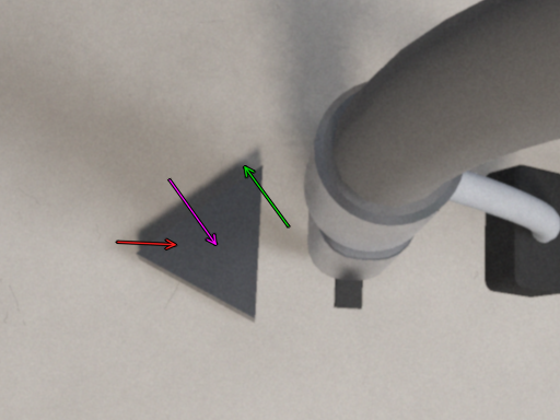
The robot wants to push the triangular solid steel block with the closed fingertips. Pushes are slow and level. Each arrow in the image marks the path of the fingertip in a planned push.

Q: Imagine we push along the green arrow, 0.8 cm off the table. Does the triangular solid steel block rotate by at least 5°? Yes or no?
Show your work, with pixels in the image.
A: The push goes from (288, 226) to (245, 167).
In the image, it goes mostly up.
The center of mass is at (218, 248).
The push's line passes right of the center of mass.
Pushing up, right of the center of mass, turns it counterclockwise.
Answer: Yes
